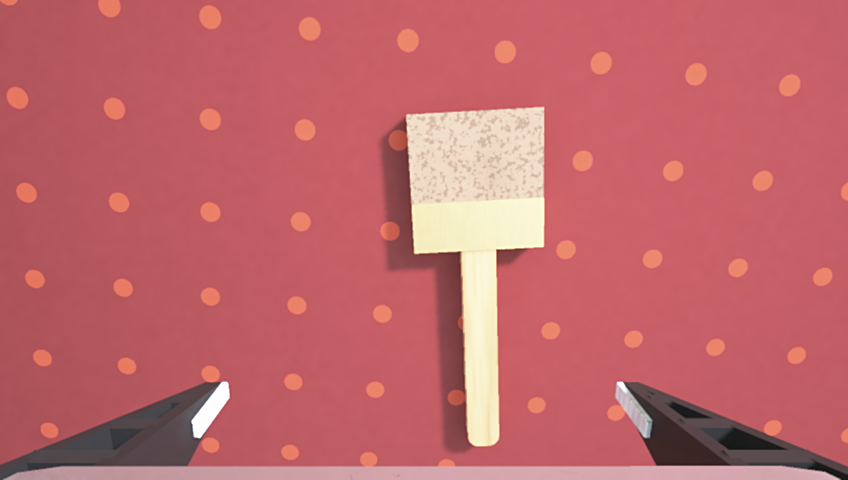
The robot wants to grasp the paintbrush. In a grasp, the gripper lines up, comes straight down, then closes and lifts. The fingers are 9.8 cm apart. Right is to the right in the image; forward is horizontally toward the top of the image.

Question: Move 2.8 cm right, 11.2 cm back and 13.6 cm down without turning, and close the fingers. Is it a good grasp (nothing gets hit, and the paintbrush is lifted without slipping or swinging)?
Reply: Yes

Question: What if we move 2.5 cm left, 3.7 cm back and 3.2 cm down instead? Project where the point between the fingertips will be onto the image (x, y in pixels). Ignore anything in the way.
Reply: [349, 433]
